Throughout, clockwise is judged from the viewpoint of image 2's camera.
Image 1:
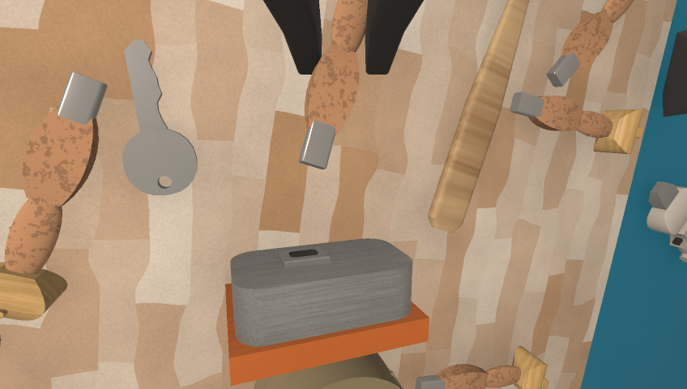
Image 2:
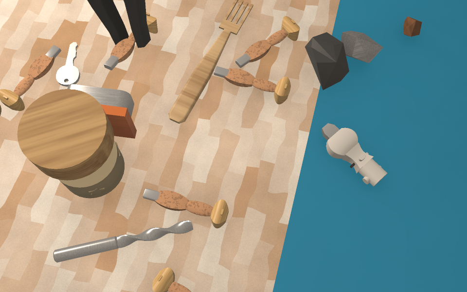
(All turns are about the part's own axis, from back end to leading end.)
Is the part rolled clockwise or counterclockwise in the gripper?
Clockwise
